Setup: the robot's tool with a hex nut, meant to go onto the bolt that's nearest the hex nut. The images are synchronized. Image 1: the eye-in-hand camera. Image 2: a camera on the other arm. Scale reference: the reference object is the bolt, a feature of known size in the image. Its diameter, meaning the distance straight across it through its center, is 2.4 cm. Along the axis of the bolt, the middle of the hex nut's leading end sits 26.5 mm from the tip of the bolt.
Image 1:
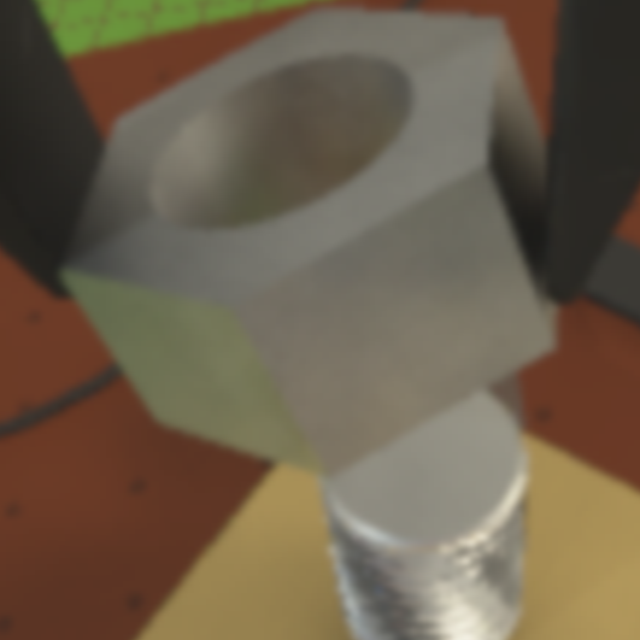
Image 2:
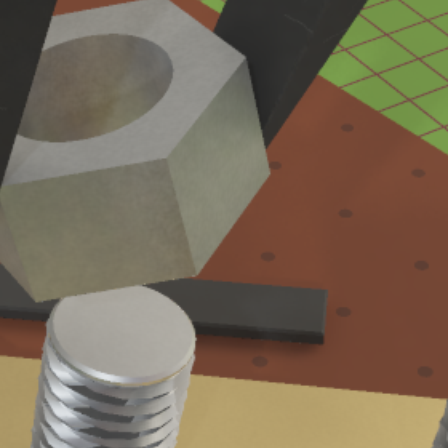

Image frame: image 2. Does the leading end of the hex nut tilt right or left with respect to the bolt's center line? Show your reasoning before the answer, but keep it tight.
Leading end at (117, 201)
20 mm back along its center line: (85, 88)
If it were straight, that would be at (136, 86)
The difference has a component of 50.6 px left
At about 7.4 px/mm, that's 50.6 / 7.4 = 6.8 mm
Its rear end leans asin(6.8 / 20) = 20° that way, so its leading end points right
Answer: Right

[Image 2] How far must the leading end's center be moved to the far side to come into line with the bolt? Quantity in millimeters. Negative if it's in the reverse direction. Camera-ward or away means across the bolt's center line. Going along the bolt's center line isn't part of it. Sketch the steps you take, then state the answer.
Image 2: leading end at (117, 201), bolt at (123, 328)
Image 1: leading end at (362, 304), bolt at (422, 454)
Let g be the gap along the axis, d the offset away from image 2's camera, and s the offset to the right in image 2
s ≈ -3.9 mm
In image 2 it looks 17.7 mm out along the axis: 0.74 g + 0.67 d + 0.01 s = 17.7
In image 1 it looks -4.8 mm across the axis (right is positive): 0.67 d + 0.74 s = -4.8
Solving: g = 26.6 mm, d = -2.9 mm
Answer: 2.9

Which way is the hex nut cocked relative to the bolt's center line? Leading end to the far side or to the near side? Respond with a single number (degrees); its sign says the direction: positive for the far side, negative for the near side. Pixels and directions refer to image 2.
3
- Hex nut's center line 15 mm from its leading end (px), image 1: (302, 183)
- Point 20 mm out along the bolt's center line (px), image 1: (415, 346)
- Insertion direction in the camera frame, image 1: [0.00, 0.45, 0.89]
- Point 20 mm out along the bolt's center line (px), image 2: (140, 228)
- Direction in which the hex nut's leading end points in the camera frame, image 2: [0.19, 0.74, 0.65]
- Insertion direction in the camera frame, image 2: [-0.16, 0.75, 0.64]
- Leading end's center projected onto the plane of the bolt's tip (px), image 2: (95, 336)
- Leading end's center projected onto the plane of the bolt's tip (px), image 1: (378, 453)

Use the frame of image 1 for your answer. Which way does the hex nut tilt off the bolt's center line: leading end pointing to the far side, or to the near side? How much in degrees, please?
12° to the near side

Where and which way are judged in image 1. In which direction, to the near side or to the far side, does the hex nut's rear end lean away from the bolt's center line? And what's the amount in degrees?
12° to the far side
